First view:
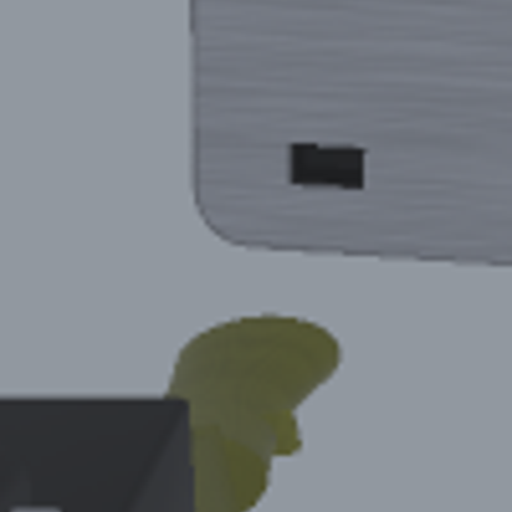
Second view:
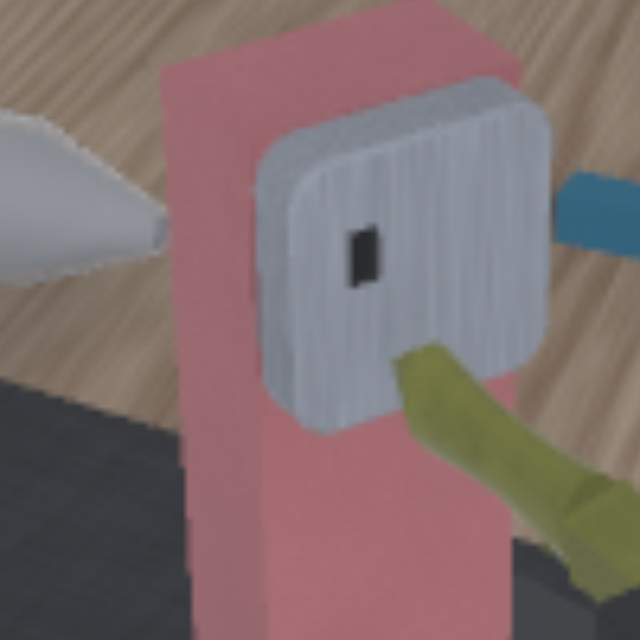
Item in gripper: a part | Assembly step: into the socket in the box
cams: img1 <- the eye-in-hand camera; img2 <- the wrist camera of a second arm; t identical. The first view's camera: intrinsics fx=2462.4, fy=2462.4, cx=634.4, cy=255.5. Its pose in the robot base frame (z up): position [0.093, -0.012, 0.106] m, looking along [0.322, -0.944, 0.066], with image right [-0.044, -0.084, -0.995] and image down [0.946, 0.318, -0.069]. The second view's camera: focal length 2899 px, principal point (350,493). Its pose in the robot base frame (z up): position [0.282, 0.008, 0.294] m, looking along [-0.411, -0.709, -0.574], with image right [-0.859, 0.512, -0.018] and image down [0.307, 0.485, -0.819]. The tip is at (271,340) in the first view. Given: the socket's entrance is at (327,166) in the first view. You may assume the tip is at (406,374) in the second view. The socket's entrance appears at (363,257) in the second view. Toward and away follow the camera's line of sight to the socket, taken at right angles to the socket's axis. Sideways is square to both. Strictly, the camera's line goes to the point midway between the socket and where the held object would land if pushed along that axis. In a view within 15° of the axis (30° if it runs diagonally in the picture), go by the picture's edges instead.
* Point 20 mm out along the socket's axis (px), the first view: (274,239)
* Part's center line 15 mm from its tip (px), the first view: (226,406)
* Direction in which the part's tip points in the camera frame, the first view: [0.07, -0.28, 0.96]
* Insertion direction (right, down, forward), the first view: [0.08, -0.32, 0.94]
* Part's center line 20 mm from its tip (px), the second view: (530,476)
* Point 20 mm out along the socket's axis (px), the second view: (471,346)
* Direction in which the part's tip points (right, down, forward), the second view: [-0.54, -0.48, 0.69]
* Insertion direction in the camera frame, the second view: [-0.51, -0.49, 0.71]
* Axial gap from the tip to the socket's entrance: 21.0 mm
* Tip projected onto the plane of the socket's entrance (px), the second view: (294,278)
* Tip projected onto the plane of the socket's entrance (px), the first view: (326,255)
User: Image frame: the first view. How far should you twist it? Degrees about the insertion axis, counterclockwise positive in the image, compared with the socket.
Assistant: -13
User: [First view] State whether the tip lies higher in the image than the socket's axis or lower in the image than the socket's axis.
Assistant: Lower
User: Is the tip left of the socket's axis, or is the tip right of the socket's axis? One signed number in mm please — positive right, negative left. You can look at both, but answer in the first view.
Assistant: -0.4
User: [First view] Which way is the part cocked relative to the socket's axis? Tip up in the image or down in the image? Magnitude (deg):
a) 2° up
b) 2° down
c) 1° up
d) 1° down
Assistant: b
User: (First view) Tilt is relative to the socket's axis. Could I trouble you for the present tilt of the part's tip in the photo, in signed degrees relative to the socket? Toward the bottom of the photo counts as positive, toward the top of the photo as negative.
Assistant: +2°
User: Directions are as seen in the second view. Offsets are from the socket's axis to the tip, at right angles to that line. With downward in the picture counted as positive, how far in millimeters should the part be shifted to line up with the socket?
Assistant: -6.1 mm
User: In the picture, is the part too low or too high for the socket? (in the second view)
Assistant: It's too low in the picture.
